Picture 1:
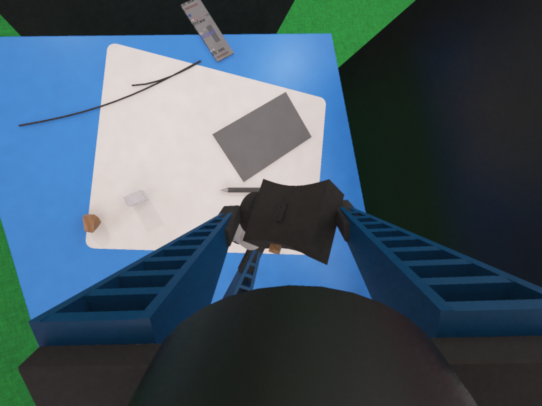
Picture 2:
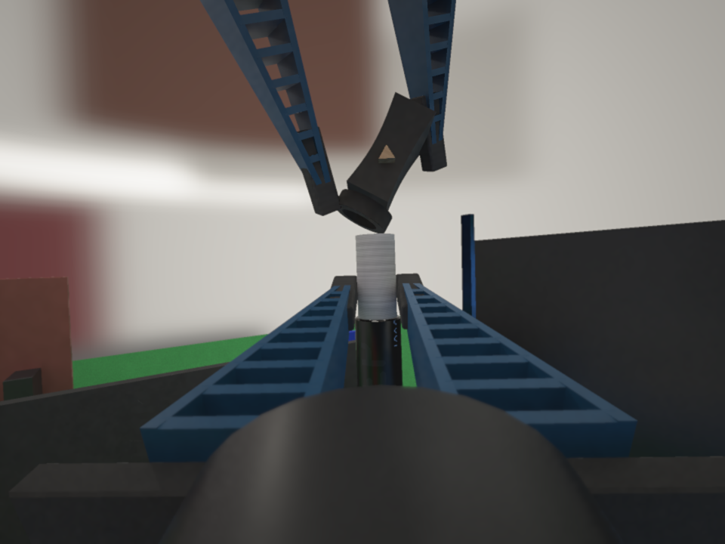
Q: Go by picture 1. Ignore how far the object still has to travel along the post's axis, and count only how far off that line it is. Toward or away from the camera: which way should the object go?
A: Away from the camera
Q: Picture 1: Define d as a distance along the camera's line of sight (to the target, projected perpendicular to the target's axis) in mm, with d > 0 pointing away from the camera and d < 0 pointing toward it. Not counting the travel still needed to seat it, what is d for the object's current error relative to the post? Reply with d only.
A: -6
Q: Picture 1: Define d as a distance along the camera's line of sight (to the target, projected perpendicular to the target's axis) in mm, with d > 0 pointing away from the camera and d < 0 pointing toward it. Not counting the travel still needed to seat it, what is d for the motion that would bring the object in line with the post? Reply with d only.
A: 6
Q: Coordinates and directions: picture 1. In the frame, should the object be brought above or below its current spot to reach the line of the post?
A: Below
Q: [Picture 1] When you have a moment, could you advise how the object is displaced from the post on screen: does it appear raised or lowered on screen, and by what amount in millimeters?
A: Raised, 16 mm
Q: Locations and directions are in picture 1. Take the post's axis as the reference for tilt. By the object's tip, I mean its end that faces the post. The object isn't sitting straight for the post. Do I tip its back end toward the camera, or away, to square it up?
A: Toward
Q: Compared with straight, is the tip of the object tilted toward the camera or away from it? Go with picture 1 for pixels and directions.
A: The tip is tilted 30° toward the camera.
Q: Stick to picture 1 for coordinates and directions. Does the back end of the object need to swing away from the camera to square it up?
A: No
